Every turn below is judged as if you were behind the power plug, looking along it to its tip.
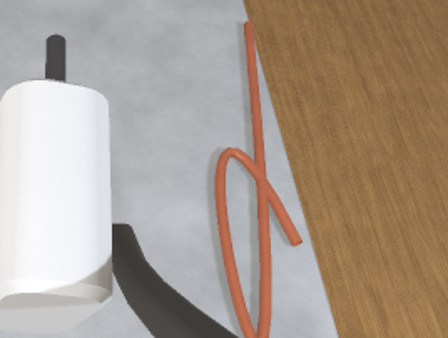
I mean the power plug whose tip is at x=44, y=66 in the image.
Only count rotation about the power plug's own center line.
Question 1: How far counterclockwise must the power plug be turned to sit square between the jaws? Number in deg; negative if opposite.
+12.8
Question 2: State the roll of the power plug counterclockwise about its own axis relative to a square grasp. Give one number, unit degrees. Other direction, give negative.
-12.8
